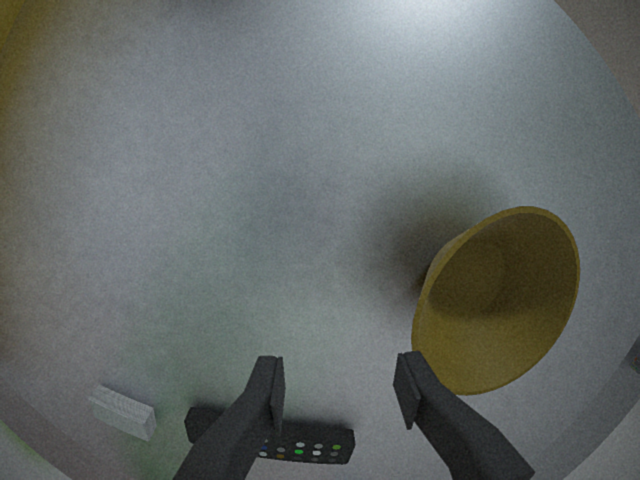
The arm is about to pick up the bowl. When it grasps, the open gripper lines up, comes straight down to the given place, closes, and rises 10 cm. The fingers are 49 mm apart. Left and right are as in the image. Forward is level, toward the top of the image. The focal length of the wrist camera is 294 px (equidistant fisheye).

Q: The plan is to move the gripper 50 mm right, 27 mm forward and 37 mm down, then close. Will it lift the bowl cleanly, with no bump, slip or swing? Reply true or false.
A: false

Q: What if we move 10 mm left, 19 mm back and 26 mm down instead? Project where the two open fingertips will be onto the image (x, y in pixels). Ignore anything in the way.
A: [271, 367] and [361, 366]

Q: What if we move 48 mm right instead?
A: [393, 369] and [486, 357]

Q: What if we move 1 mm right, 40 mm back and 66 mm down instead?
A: [297, 354] and [367, 352]

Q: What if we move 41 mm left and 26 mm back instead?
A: [209, 405] and [305, 411]

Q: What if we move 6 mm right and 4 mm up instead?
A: [296, 378] and [409, 373]

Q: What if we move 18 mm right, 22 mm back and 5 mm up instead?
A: [326, 414] and [426, 405]

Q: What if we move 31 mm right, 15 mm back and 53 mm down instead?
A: [343, 334] and [418, 330]

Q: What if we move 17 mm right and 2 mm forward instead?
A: [323, 369] and [431, 361]
